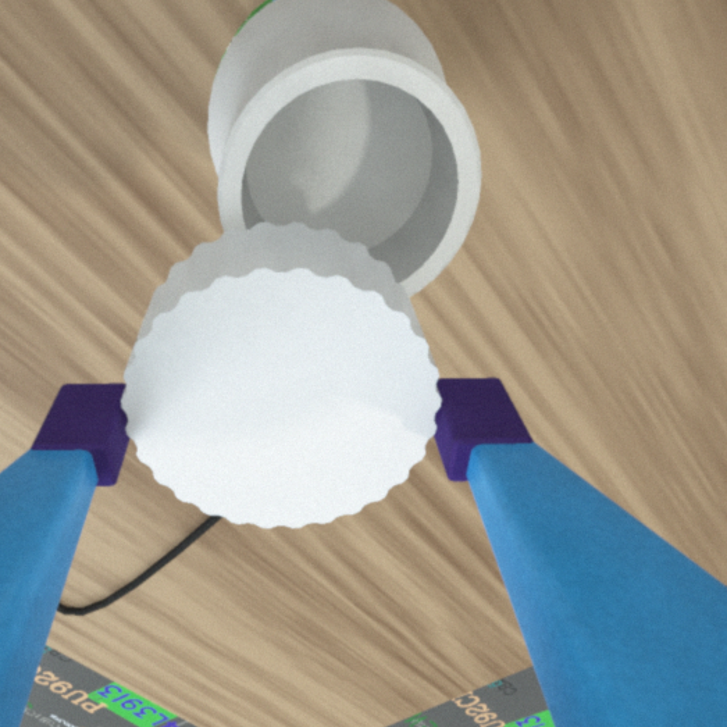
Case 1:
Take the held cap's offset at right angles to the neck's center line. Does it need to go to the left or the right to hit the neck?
right
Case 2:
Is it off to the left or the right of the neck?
left
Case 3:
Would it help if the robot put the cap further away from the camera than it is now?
No
